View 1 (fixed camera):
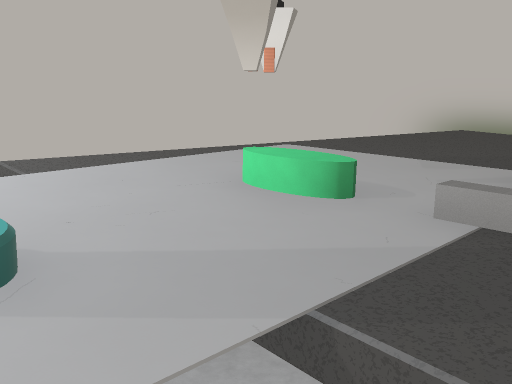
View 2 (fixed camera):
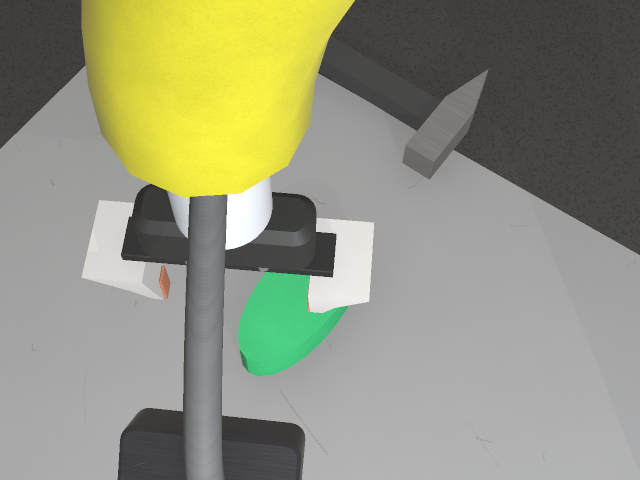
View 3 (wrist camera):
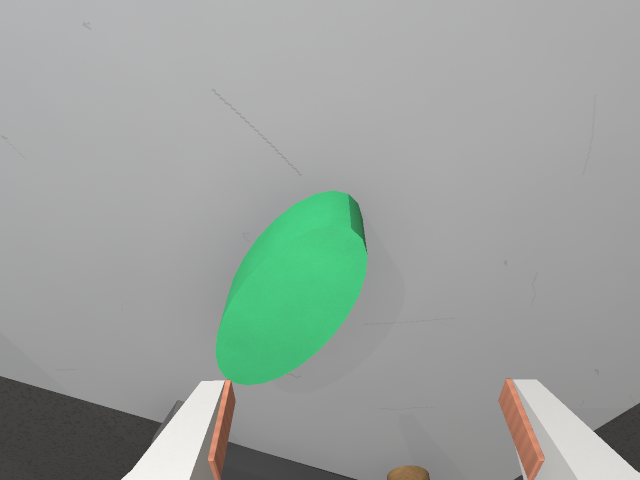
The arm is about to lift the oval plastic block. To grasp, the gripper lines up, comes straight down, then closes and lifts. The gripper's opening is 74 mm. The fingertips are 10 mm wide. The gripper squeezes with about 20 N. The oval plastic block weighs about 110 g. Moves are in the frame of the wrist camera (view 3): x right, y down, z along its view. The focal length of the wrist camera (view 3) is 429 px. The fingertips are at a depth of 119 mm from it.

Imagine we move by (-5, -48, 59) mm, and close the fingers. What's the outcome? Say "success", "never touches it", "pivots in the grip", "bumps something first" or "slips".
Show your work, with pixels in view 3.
Open fingertips: (249, 225) and (427, 223)
Their height above the table: 16 mm
Way in: clear.
The fingers overlap it by 11 mm from their tips.
They meet a corner or a slope.
That's too steep for friction to hold.
Answer: slips
